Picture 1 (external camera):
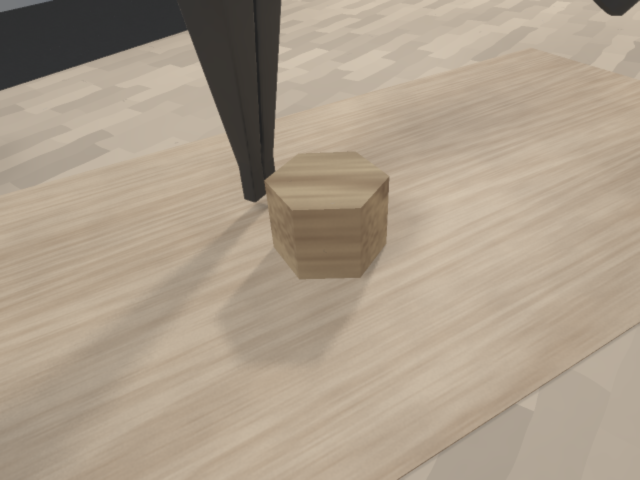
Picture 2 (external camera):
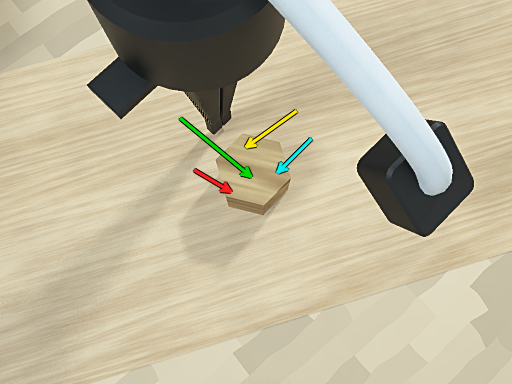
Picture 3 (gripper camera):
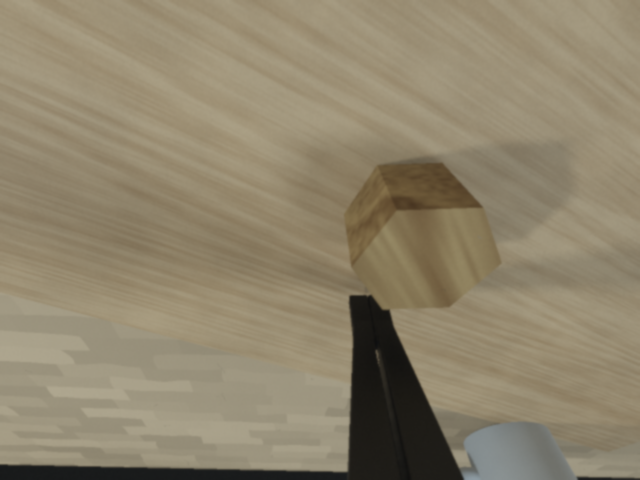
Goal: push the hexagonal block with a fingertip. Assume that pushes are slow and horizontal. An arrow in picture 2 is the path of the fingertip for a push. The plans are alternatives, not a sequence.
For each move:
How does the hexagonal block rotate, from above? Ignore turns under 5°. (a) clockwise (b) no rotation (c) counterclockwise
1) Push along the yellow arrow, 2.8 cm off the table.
c
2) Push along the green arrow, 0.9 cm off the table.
b
